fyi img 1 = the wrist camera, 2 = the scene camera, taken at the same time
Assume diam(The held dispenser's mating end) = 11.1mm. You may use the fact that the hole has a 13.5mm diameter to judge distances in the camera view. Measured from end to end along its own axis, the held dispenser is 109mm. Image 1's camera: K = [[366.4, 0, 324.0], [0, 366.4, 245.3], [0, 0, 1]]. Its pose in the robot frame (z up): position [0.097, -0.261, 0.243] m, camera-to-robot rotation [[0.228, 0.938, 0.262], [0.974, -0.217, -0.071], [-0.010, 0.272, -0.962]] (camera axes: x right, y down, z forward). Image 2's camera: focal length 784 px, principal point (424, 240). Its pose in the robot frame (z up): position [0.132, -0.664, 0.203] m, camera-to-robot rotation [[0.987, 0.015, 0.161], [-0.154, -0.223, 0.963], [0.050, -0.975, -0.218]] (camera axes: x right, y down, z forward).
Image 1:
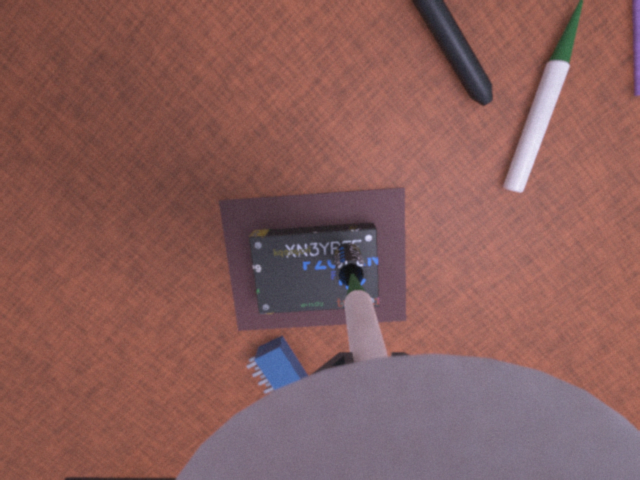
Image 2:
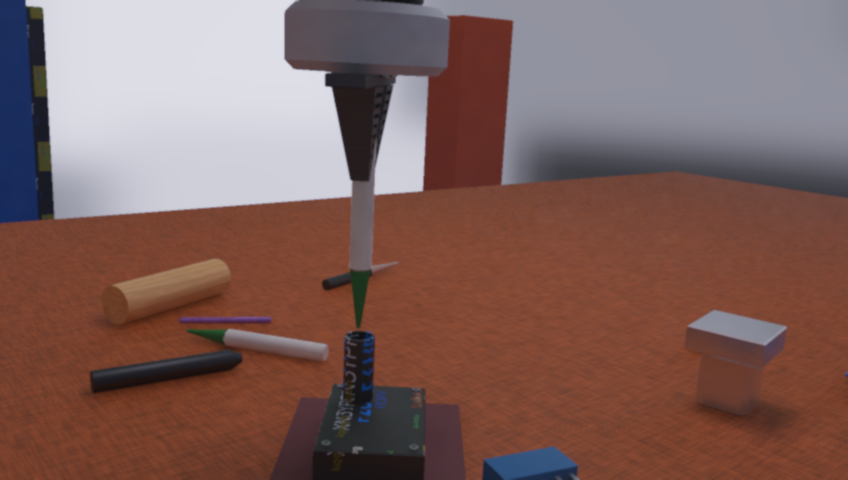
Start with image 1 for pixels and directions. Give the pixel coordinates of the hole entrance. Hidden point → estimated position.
(351, 275)
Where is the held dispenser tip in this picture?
(352, 275)
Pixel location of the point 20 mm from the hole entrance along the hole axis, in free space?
(353, 289)
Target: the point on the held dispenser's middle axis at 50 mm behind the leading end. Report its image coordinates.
(361, 320)
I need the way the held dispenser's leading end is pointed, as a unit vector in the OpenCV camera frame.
[0.00, -0.27, 0.96]
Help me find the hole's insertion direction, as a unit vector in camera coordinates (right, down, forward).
[0.01, -0.27, 0.96]
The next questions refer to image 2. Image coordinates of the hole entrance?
(359, 335)
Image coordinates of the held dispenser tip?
(358, 327)
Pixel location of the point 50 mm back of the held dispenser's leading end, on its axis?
(361, 236)
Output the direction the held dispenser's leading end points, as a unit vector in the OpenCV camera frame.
[-0.05, 0.98, 0.21]
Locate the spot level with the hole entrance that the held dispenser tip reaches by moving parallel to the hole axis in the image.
(358, 335)
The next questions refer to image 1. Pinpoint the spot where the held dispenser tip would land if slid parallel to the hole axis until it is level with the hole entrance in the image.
(352, 273)
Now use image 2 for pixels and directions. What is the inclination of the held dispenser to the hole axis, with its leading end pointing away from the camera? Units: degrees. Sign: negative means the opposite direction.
-0.4
